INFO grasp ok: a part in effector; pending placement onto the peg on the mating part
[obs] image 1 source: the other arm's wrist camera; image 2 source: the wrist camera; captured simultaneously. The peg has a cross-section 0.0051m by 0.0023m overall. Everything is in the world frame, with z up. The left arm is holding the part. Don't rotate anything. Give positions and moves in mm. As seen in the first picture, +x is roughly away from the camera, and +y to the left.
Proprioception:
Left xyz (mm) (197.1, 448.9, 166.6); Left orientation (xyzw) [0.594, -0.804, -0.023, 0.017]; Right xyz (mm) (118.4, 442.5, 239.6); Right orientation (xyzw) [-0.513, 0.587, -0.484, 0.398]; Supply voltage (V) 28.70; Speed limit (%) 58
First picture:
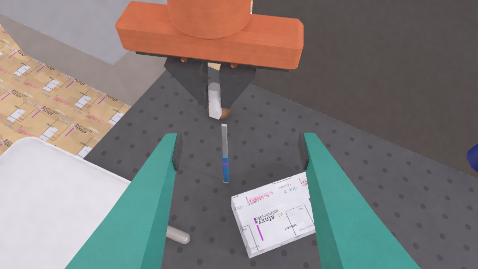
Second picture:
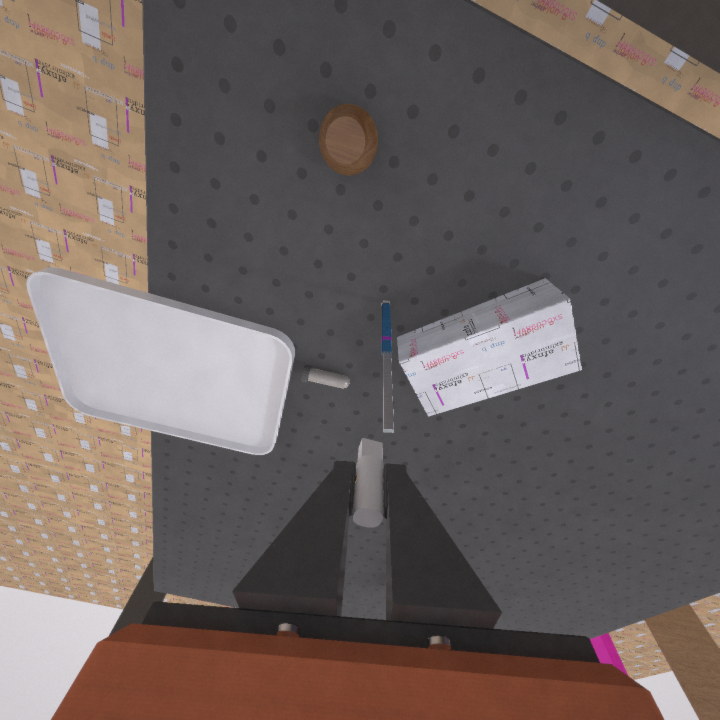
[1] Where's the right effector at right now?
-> (118.4, 442.5, 239.6)
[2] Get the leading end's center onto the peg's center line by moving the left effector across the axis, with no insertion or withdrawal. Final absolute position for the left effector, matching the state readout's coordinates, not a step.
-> (192.8, 441.8, 166.6)
